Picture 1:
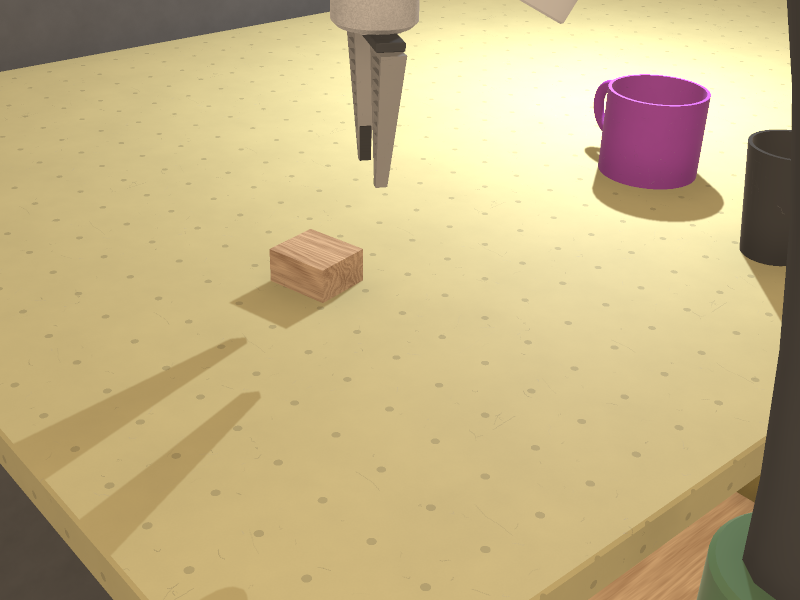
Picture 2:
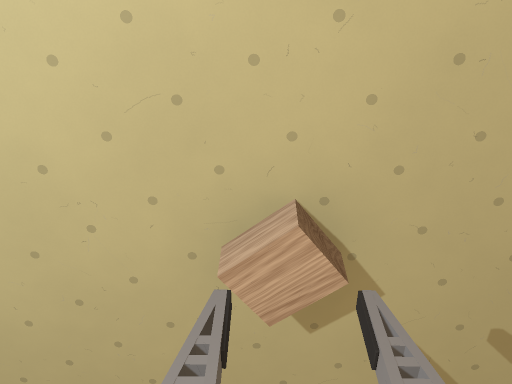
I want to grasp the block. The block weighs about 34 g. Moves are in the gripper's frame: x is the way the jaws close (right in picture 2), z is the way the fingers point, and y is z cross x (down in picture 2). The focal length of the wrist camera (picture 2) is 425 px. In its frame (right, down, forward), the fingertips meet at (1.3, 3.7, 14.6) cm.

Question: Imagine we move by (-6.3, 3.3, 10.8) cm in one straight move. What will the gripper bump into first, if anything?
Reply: The block

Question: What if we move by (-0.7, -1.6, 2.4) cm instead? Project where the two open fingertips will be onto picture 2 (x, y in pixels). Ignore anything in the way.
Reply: (217, 223) and (331, 223)

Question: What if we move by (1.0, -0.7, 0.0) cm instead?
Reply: (261, 282) and (389, 283)
